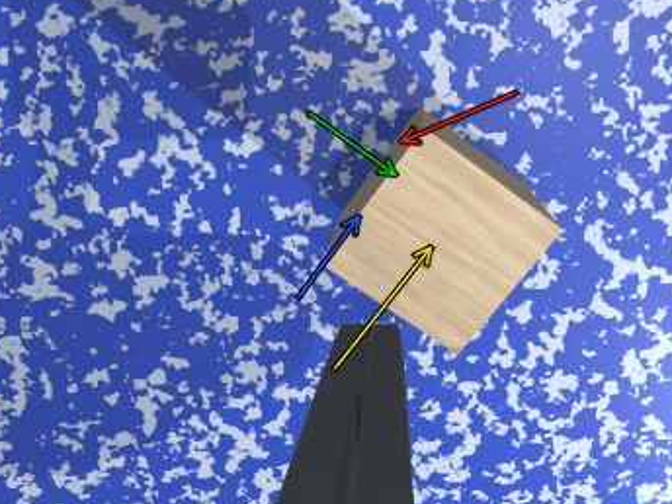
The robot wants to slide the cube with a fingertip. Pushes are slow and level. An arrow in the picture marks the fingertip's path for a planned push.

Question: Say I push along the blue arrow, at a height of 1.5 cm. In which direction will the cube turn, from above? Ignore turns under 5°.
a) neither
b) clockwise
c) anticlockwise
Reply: b
